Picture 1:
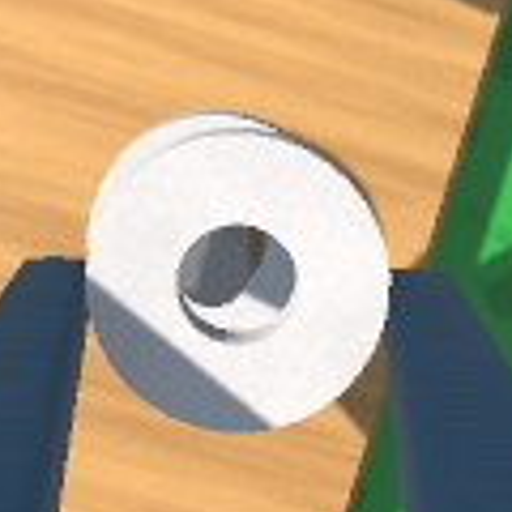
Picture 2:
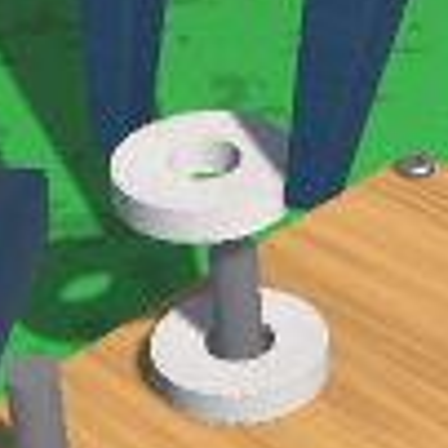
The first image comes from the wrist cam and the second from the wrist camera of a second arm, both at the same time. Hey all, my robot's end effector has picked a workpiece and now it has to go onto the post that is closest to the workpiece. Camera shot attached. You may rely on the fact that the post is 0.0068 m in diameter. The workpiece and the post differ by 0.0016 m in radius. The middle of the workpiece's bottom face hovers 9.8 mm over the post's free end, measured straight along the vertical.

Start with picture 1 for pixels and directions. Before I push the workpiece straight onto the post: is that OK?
Not yet. Shift the workpiece 2 mm left and 2 mm down in the image. Then guide it straight on.
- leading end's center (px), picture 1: (237, 272)
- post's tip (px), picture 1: (212, 270)
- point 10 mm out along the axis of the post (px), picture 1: (209, 292)
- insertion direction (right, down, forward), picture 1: [0.04, -0.11, 0.99]
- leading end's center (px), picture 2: (207, 191)
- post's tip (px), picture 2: (232, 249)
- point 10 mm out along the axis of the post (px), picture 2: (228, 188)
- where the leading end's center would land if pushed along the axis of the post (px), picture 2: (212, 251)
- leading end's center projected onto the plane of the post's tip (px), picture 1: (237, 252)
